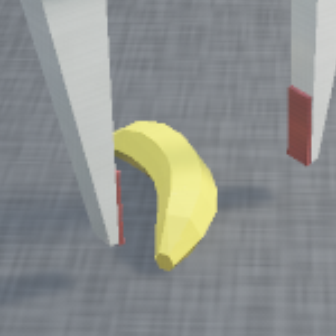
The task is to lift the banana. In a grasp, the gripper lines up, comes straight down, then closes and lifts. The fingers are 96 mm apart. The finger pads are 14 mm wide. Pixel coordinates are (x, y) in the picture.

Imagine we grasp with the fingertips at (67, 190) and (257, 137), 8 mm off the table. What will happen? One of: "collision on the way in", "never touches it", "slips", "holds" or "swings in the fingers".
holds
